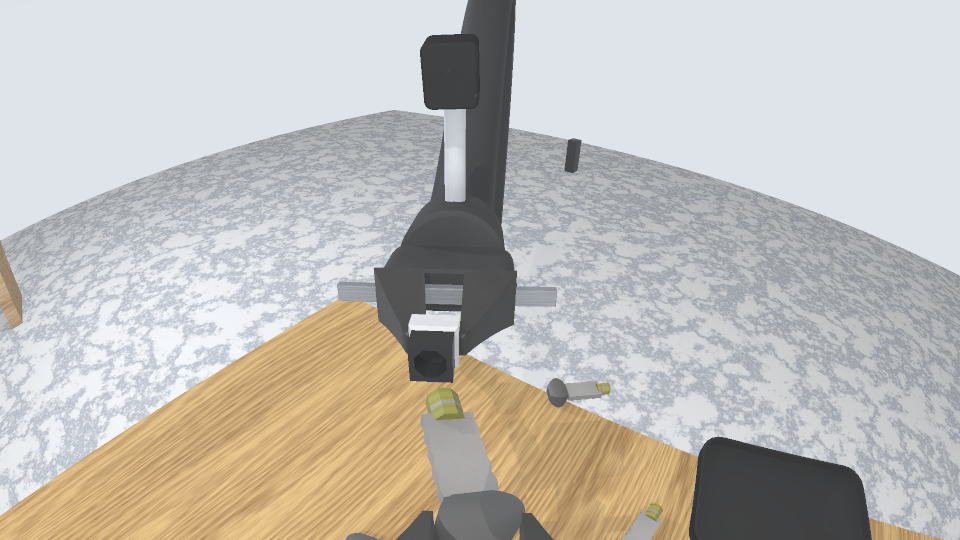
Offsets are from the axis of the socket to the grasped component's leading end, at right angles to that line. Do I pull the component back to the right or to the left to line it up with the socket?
left
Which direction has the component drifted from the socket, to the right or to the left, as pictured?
It has drifted to the right.
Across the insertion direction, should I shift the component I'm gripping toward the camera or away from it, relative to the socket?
I should shift it toward the camera.
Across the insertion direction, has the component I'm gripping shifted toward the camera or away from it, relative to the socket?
It has shifted away from the camera.
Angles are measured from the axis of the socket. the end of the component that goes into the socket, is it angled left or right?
left
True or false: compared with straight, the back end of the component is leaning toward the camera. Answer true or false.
false
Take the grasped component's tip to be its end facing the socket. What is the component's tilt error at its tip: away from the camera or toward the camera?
The tip is off by 5.8° toward the camera.
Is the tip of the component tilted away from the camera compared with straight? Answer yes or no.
no
